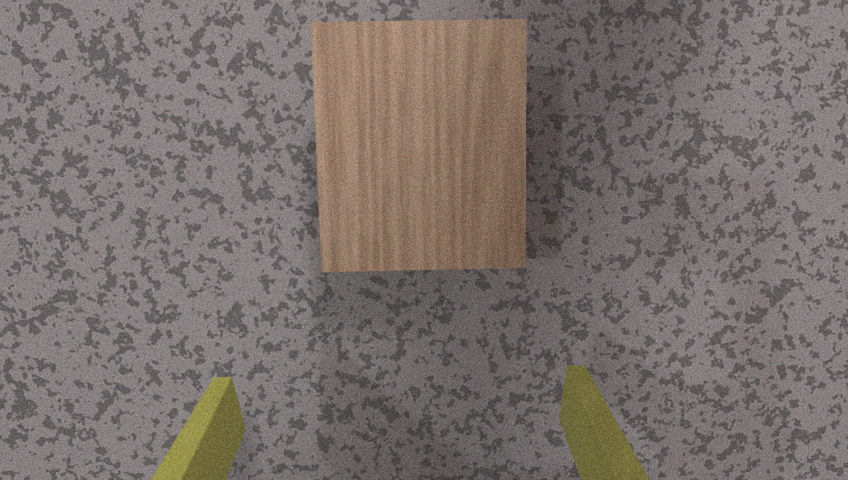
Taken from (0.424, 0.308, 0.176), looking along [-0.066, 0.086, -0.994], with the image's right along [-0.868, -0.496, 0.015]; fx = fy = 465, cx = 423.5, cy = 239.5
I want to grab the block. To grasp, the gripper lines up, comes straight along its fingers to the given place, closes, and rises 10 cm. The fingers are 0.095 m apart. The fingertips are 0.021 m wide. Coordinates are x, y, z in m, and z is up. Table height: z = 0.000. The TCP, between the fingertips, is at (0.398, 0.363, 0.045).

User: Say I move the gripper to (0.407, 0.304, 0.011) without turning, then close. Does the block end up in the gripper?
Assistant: Yes.

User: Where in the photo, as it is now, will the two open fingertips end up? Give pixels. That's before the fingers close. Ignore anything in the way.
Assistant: (330, 208) and (597, 200)

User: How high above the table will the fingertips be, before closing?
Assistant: 0.011 m

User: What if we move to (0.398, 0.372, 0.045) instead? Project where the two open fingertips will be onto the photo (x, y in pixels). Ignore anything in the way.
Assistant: (225, 429) and (546, 418)

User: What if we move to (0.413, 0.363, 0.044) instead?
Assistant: (193, 378) and (517, 367)

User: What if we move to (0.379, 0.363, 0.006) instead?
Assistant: (324, 381) and (574, 373)
